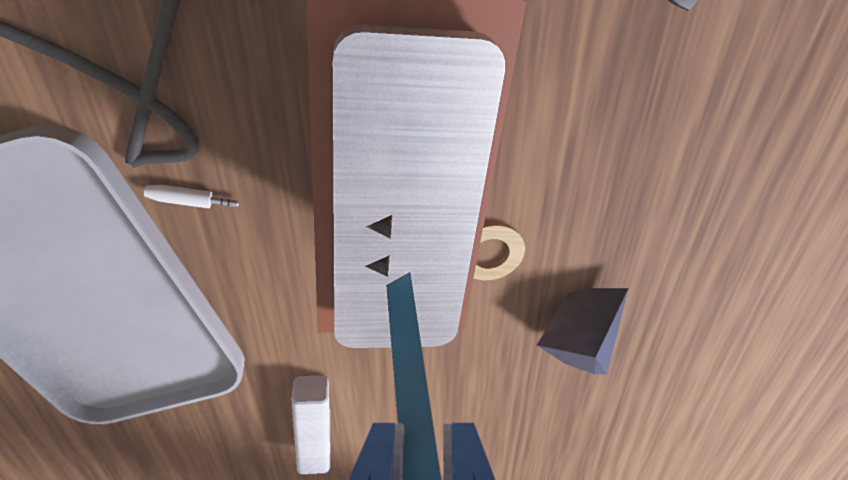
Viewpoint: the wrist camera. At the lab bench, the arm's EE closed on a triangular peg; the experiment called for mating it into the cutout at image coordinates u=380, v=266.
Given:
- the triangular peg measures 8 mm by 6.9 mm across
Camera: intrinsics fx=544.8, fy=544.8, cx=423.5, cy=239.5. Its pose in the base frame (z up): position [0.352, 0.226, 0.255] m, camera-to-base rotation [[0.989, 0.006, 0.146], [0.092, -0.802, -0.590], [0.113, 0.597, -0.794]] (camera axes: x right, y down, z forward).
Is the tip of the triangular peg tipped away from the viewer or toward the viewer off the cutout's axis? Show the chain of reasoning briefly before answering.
Tip at (402, 283)
50 mm back along its center line: (421, 433)
If it were straight, that would be at (422, 444)
The difference has a component of 10.7 px toward the viewer
At about 2.84 px/mm, that's 10.7 / 2.84 = 3.8 mm
Its back end leans asin(3.8 / 50) = 4° that way, so its tip points away from the viewer
=> away
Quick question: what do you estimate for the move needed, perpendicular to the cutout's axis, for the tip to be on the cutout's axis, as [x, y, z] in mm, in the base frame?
[-3.6, -20.9, 0.0]
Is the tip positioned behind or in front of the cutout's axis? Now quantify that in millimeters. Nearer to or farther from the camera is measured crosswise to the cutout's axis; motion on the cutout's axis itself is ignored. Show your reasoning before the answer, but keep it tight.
Tip at (402, 283), cutout at (380, 266)
Gap along the axis ≈ 33.0 mm
Pushed straight in, it lands at (394, 217)
Its miss has a component of 47.8 px toward the viewer
Scale that way ≈ 2.36 px/mm
Offset = 47.8 / 2.36 = 20.3 mm
=> 20.3 mm in front
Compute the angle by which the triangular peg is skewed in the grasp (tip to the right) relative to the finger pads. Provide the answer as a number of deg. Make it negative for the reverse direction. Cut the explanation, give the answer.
-7
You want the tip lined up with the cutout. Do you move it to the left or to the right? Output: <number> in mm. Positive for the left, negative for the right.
6.3
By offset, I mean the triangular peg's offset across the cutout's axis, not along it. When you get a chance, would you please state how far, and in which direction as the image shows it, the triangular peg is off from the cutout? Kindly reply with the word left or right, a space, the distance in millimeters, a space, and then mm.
right 6.3 mm
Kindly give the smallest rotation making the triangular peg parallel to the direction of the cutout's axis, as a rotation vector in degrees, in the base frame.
[4, 1, 0]
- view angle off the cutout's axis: 40 degrees
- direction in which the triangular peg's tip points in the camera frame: [-0.11, -0.54, 0.84]
